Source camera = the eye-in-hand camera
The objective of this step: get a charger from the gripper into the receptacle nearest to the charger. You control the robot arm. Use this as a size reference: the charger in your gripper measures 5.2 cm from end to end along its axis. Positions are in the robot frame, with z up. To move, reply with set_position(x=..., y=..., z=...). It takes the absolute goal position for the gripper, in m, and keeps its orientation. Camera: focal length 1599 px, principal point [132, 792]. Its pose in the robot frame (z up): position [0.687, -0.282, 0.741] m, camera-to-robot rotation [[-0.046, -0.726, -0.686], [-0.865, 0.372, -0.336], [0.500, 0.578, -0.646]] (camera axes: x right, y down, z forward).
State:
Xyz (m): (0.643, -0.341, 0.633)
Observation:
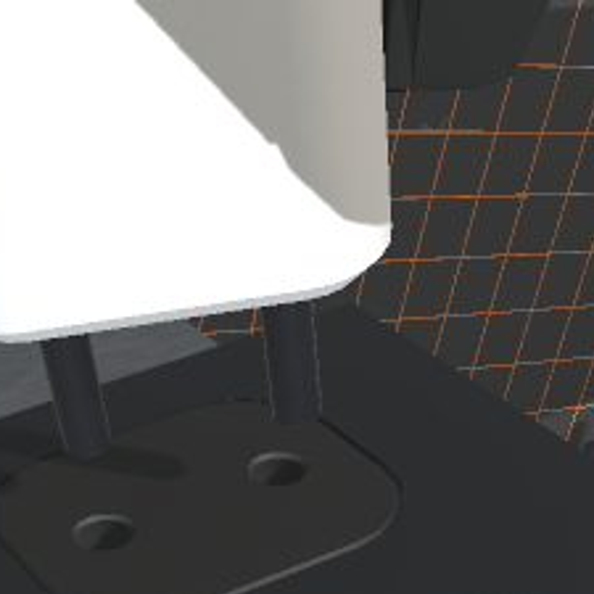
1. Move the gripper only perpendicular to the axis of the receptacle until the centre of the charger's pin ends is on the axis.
set_position(x=0.643, y=-0.341, z=0.633)
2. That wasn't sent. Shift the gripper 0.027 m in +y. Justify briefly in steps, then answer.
Now at (0.643, -0.341, 0.633)
Move by (0.000, 0.027, 0.000)
x: 0.643 + 0.000 = 0.643
y: -0.341 + 0.027 = -0.314
z: 0.633 + 0.000 = 0.633
Final answer: set_position(x=0.643, y=-0.314, z=0.633)
